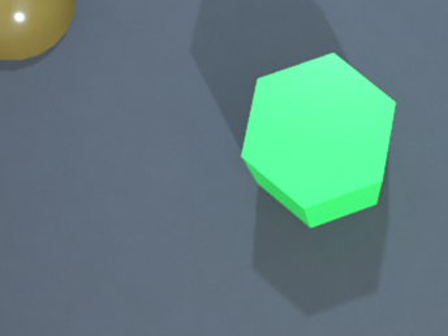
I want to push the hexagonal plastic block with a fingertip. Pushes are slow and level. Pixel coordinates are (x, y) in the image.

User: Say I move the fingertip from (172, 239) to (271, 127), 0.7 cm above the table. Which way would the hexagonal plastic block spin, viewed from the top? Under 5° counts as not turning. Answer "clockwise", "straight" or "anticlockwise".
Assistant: clockwise
